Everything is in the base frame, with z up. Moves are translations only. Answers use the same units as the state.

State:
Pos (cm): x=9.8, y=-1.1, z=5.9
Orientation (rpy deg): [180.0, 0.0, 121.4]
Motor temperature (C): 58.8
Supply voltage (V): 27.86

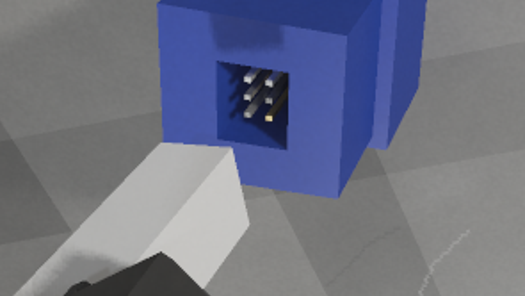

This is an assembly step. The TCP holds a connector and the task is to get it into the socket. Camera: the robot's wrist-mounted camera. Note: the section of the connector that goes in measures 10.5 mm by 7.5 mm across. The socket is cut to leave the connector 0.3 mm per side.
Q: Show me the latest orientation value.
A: [180.0, 0.0, 121.4]

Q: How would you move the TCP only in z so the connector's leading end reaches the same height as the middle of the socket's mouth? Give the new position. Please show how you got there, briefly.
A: Now at x=9.8, y=-1.1, z=5.9
Move by x=0.0, y=0.0, z=-1.0
x: 9.8 + 0.0 = 9.8
y: -1.1 + 0.0 = -1.1
z: 5.9 - 1.0 = 4.9
So: x=9.8, y=-1.1, z=4.9
